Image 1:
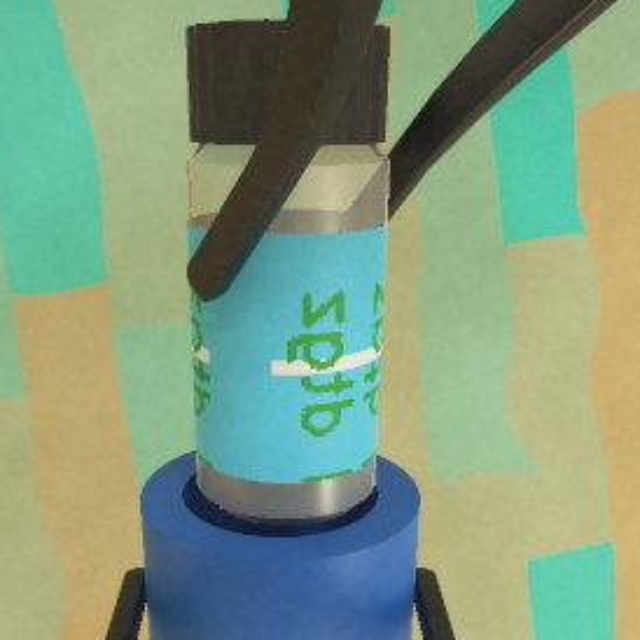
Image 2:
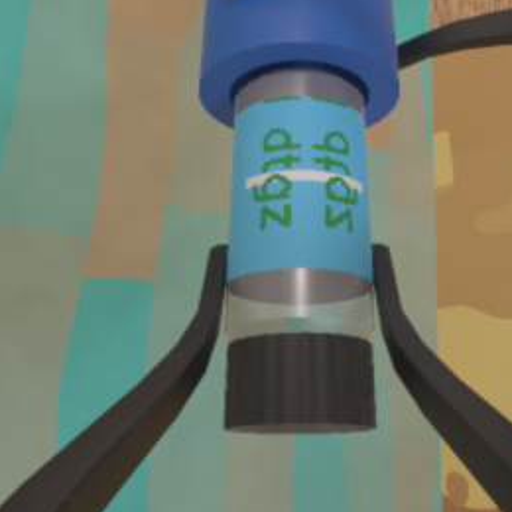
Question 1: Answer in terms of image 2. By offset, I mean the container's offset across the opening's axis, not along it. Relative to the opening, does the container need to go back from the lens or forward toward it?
Back from the lens, 1.0 mm.
